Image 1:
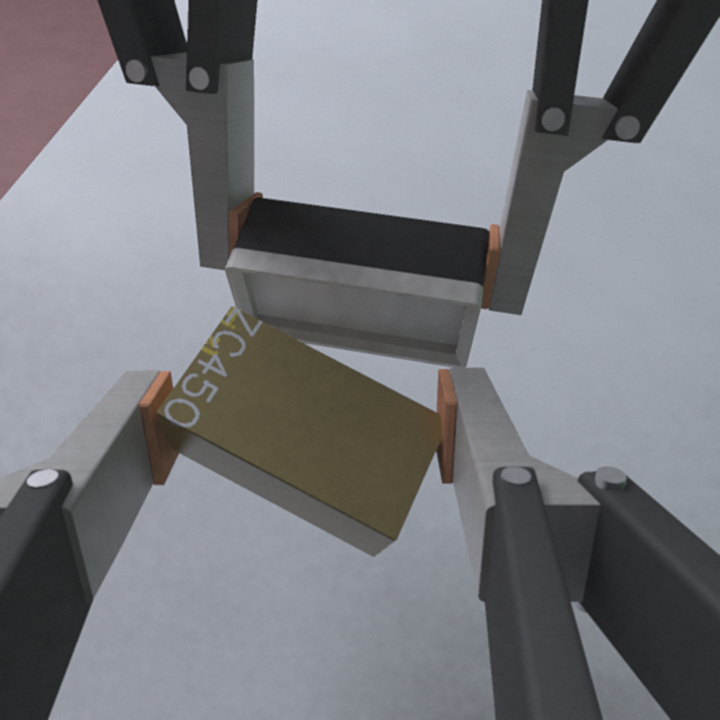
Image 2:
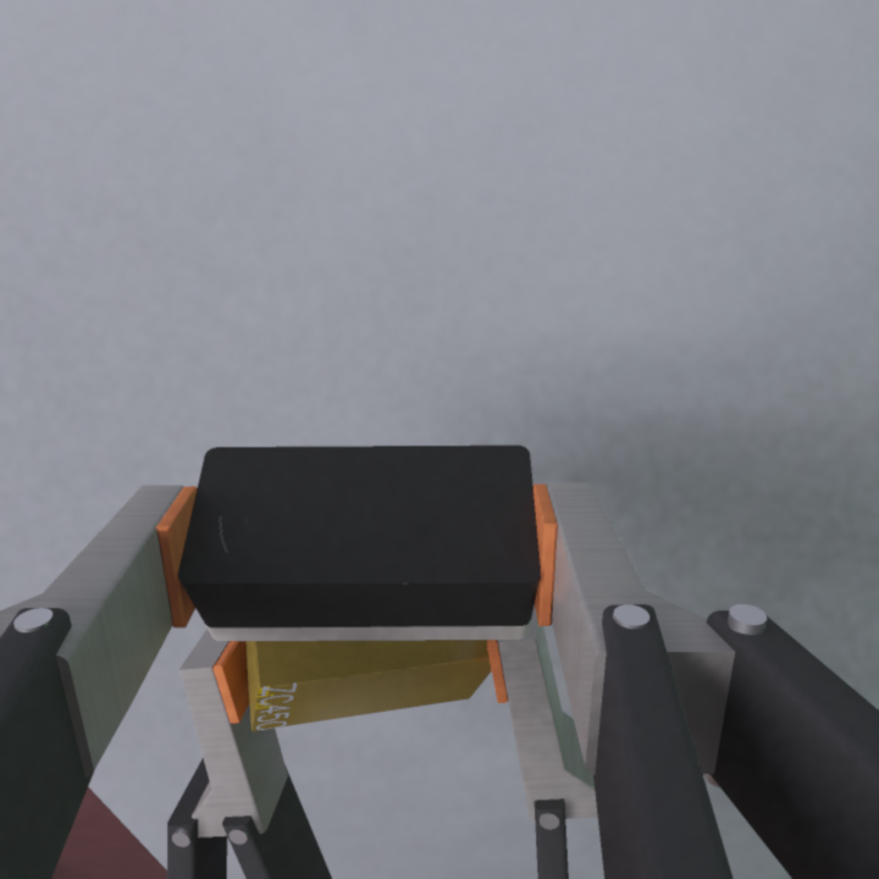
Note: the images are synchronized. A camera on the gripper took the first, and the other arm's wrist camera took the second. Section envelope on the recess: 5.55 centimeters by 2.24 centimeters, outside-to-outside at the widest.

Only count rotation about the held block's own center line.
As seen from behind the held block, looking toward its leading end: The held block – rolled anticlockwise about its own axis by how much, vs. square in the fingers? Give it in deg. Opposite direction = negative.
-12
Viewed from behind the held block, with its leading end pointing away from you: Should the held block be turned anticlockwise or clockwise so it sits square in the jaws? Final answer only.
anticlockwise
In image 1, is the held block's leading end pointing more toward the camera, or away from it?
away
